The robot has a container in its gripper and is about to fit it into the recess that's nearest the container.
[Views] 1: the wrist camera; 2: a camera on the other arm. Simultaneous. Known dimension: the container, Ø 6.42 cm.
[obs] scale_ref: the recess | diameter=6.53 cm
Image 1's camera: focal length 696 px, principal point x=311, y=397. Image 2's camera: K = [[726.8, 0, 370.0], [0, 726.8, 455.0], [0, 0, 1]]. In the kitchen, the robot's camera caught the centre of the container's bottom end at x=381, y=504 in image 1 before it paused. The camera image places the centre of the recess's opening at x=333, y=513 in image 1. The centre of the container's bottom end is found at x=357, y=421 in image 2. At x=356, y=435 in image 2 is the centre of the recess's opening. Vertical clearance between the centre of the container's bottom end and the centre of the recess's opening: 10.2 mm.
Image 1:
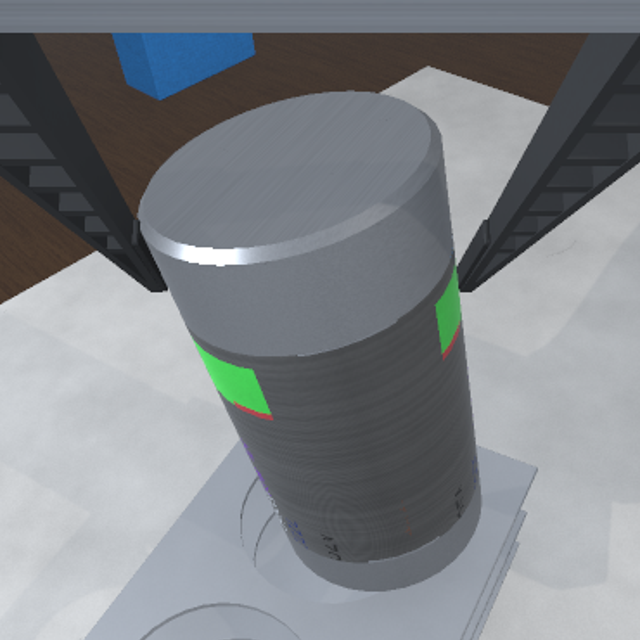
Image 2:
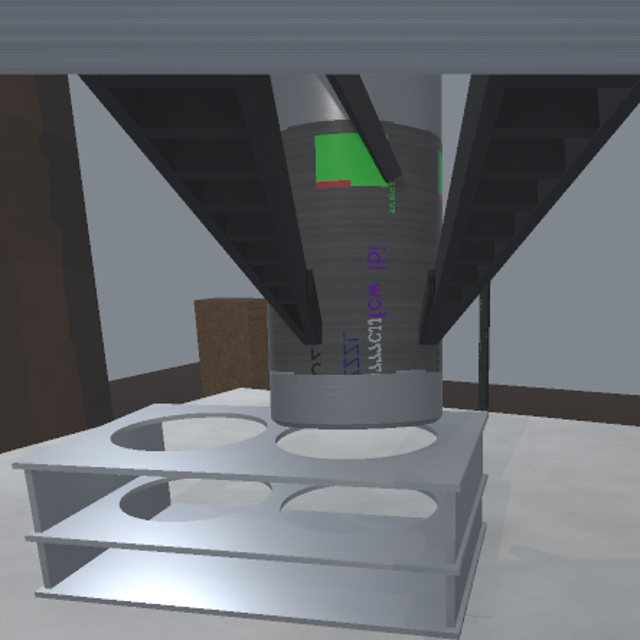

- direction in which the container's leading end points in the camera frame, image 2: [0.02, 0.99, 0.14]
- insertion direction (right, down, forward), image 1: [0.10, 0.65, 0.75]
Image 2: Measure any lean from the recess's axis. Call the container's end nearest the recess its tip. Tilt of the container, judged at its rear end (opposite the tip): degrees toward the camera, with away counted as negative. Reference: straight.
-8°
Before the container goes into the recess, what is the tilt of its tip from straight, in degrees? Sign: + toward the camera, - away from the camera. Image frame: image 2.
+8°
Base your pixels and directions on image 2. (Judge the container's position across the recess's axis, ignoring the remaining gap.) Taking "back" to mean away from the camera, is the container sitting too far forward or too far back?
too far forward
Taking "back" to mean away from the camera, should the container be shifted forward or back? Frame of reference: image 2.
back
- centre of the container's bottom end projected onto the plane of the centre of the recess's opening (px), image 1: x=382, y=520
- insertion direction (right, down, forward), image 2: [0.03, 0.96, 0.28]
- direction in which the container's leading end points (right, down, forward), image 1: [0.23, 0.68, 0.70]
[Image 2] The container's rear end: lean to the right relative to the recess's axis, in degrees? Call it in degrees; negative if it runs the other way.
1
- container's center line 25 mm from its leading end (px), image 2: x=355, y=354
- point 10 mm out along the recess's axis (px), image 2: x=355, y=411
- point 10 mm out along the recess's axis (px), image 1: x=331, y=497
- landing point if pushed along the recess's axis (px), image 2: x=357, y=447
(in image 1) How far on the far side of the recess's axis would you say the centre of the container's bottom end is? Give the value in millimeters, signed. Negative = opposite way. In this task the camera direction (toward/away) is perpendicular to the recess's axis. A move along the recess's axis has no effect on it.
-5
